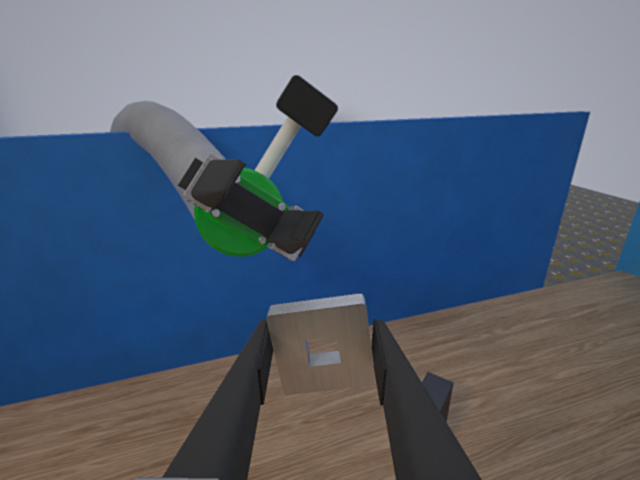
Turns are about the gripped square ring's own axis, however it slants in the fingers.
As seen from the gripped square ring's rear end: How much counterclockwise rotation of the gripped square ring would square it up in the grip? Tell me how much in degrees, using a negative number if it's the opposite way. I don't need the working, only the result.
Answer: -9
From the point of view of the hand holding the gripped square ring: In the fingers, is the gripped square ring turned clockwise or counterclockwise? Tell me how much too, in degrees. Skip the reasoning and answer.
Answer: counterclockwise, 9°
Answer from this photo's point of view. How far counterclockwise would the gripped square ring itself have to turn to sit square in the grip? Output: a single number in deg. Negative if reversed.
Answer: -9
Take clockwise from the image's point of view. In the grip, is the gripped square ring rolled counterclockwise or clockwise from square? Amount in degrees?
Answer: counterclockwise, 9°
